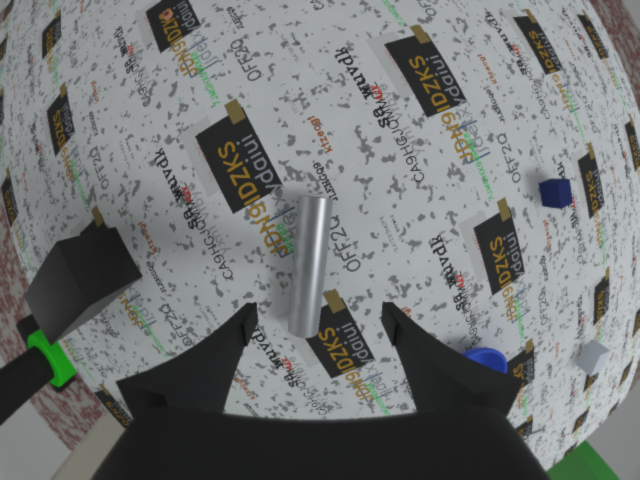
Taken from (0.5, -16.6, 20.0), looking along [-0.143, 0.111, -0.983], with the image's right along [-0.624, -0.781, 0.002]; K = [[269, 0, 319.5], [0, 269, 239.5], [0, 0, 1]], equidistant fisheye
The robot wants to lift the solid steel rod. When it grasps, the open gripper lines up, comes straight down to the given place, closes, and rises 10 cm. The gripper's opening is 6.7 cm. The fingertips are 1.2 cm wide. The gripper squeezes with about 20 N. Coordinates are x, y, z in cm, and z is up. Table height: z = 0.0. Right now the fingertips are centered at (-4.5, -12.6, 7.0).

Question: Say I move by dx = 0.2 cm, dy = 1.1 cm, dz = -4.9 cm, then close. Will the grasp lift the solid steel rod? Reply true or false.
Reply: false

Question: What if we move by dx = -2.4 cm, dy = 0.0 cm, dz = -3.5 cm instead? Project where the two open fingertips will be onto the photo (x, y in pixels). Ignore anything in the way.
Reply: (291, 315) and (389, 313)

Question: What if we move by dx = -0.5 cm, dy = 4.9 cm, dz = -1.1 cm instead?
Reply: (214, 349) and (317, 354)

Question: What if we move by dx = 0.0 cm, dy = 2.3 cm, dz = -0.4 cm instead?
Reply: (232, 329) and (347, 331)

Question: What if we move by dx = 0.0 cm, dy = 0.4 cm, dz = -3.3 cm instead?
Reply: (264, 293) and (365, 293)
